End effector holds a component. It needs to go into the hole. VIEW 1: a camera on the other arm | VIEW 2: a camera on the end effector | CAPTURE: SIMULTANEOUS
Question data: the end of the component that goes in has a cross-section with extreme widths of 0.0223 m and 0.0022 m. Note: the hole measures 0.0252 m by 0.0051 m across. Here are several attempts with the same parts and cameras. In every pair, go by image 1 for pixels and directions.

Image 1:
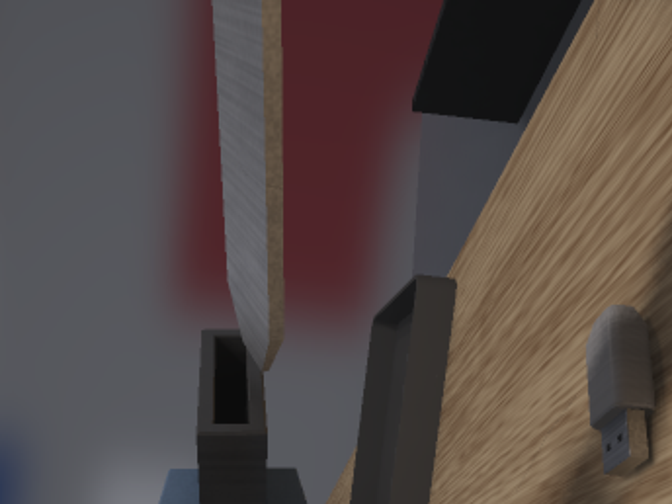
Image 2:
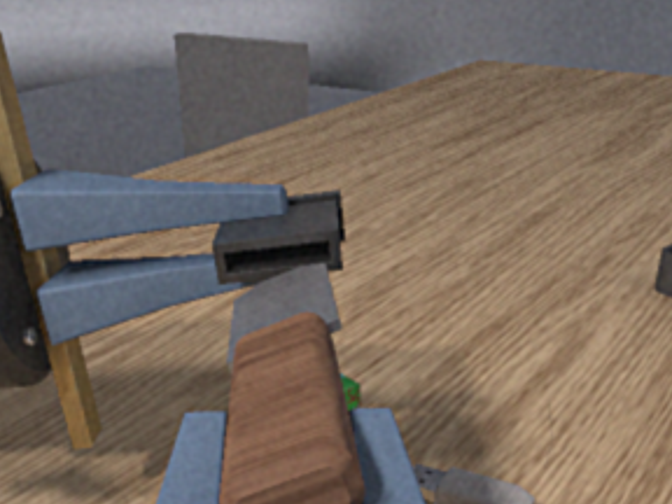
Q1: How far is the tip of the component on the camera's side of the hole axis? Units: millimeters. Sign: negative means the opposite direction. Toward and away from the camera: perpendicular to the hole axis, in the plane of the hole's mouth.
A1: -0.3
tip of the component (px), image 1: [255, 356]
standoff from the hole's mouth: 3.3 mm

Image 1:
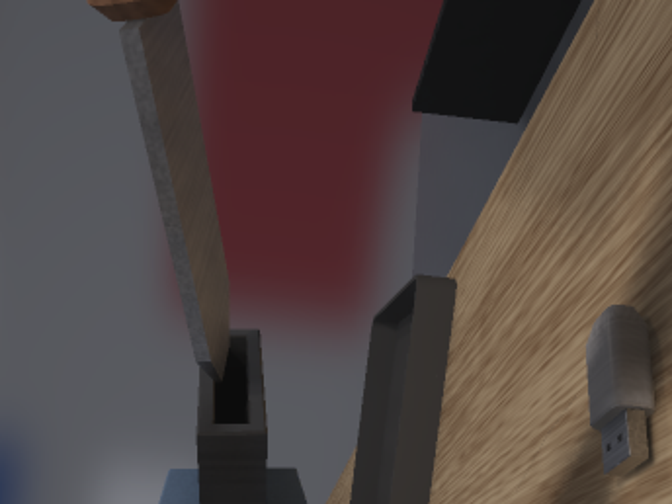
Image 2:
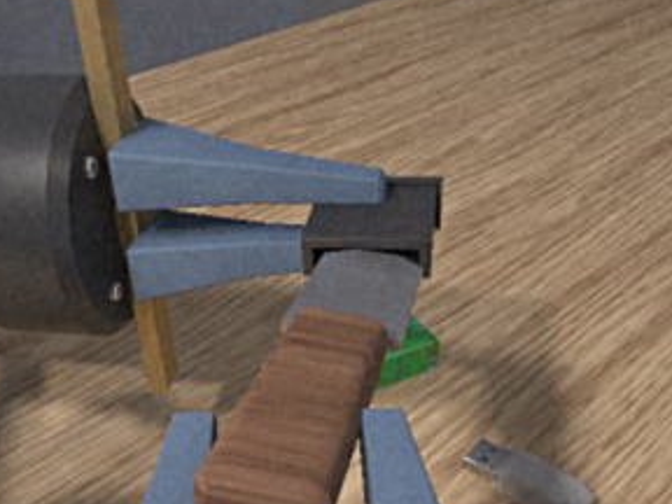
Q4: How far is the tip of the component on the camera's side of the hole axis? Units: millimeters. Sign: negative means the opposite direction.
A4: -3.0
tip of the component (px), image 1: [222, 362]
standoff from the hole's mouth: 0.6 mm
